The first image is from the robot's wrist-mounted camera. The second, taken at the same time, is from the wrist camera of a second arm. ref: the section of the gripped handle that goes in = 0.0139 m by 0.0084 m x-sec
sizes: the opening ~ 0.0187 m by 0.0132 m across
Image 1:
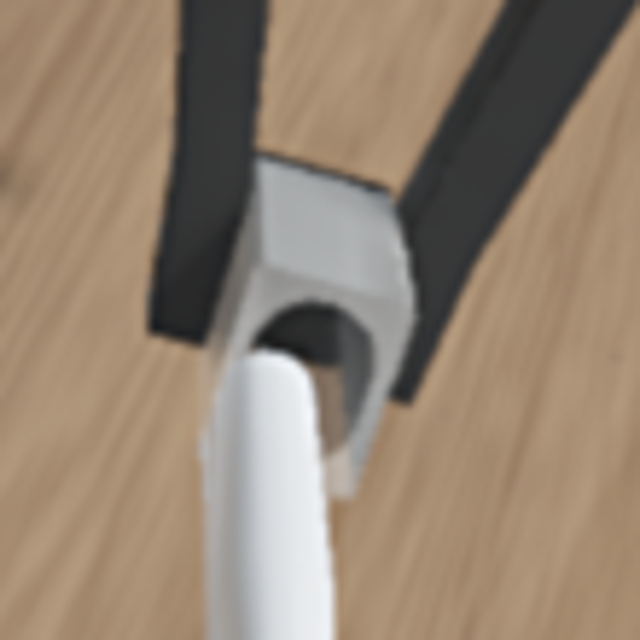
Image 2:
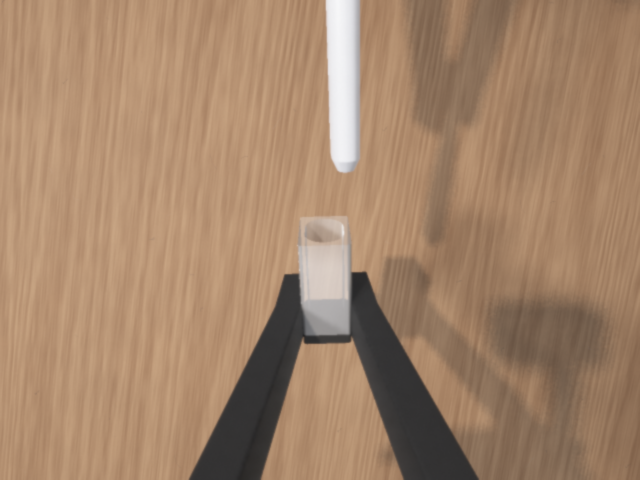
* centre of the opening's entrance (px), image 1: [304, 384]
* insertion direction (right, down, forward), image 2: [0.03, 0.89, 0.45]
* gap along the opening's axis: 23.5 mm
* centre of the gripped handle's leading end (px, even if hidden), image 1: [257, 405]
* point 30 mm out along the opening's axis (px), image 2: [321, 143]
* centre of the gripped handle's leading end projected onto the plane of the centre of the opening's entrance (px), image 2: [345, 236]
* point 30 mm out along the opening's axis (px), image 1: [312, 505]

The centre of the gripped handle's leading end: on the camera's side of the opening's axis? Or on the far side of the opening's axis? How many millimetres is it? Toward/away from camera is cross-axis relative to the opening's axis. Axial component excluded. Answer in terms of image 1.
7.6 mm to the camera's side

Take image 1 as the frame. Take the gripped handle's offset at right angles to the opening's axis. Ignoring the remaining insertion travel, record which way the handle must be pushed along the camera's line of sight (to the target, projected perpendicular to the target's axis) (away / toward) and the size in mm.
Away, 7.6 mm
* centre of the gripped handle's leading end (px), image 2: [345, 168]
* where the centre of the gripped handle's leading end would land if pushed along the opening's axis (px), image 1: [254, 317]
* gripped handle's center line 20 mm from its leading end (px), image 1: [261, 494]
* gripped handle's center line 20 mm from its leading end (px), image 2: [344, 100]

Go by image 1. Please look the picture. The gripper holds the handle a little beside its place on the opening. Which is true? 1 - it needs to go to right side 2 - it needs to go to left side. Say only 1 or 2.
1

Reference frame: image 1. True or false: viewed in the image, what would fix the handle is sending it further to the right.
True
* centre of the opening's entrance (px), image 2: [324, 229]
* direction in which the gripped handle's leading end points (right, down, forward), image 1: [-0.05, -0.43, 0.90]
